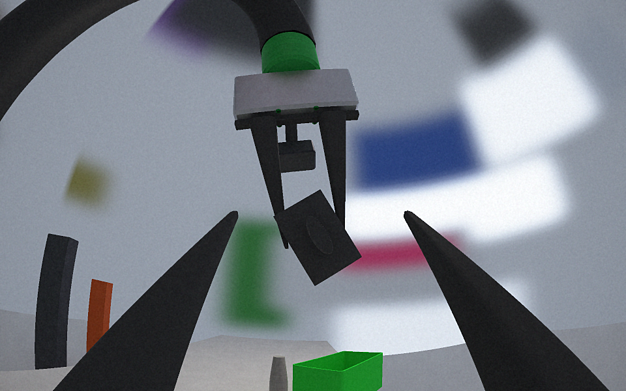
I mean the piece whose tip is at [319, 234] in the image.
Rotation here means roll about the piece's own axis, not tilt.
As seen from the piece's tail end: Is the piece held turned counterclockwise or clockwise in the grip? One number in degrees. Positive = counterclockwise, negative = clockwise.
-24
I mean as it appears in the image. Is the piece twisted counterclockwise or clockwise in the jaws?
counterclockwise
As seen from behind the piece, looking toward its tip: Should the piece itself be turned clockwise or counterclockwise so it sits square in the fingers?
counterclockwise
